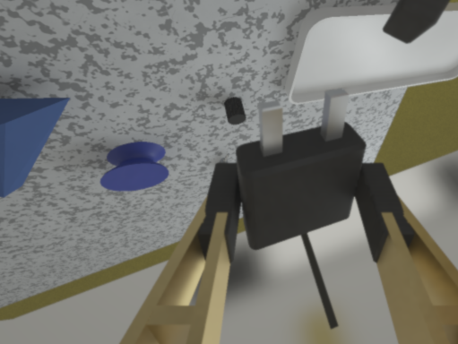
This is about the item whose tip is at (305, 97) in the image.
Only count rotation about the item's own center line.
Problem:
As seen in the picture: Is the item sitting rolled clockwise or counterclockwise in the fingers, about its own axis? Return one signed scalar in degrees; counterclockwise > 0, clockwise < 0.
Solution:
18
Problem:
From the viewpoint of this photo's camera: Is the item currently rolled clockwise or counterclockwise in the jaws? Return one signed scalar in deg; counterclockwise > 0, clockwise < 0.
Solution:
18
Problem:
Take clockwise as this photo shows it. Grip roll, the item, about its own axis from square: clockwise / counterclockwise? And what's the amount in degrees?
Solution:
Counterclockwise, 18 deg
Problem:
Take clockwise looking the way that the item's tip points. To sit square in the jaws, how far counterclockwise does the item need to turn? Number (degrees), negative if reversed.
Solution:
18
